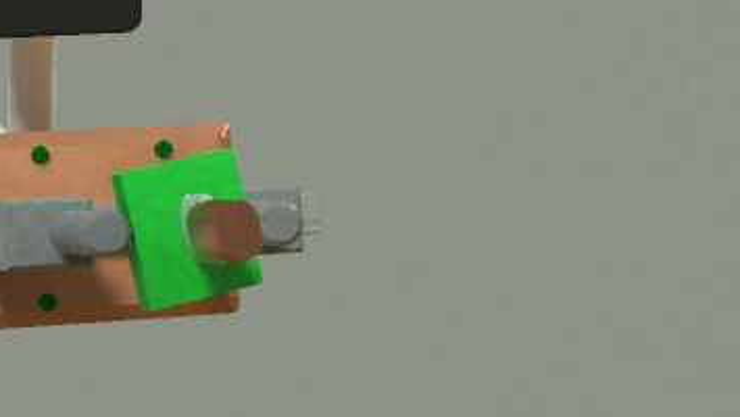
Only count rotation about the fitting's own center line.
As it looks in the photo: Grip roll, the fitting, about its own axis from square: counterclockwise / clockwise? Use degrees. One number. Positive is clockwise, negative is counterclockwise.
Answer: -10
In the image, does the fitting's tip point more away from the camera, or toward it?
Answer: toward
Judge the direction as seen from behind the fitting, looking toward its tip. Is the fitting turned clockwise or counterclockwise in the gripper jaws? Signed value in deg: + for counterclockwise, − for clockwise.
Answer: -10
